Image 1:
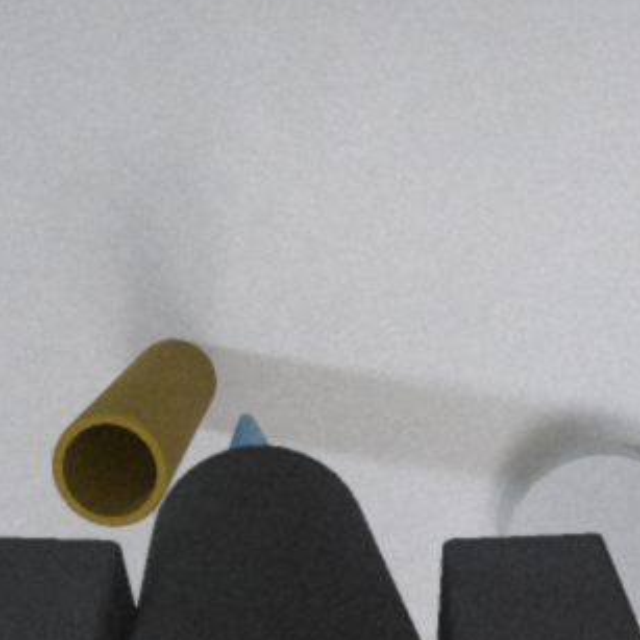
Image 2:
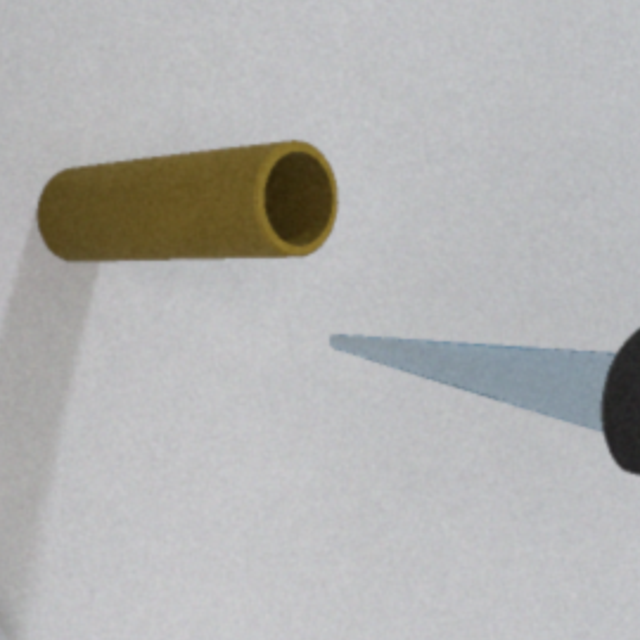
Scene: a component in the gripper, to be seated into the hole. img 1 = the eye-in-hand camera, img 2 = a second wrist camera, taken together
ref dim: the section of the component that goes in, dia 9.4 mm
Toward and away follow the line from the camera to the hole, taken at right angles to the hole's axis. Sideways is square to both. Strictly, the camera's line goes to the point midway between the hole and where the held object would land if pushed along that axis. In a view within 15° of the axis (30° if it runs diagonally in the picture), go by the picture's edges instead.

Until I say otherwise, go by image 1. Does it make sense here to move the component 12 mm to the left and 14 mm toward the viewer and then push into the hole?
Not yet. That move goes the wrong way. Swing the component's back end 4° to the left and 4° away from the viewer, pivoting on its tip. Shift the component 12 mm to the left and 14 mm away from the viewer. Then guide it straight in.
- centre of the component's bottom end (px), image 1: [246, 421]
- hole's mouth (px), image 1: [109, 470]
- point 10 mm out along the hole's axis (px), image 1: [92, 494]
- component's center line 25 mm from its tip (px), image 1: [251, 474]
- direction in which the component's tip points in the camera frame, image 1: [-0.13, -0.08, 0.99]
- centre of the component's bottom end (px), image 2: [334, 341]
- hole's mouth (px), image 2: [299, 198]
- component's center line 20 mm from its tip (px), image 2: [448, 363]
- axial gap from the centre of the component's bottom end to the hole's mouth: 2 mm
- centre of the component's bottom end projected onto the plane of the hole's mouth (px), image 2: [322, 340]
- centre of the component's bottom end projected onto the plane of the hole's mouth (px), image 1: [247, 417]
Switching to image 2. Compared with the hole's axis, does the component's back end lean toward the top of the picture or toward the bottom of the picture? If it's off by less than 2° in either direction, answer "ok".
down
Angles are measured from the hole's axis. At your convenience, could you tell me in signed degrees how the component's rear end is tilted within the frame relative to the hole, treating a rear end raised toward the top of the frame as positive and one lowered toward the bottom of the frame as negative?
-6°
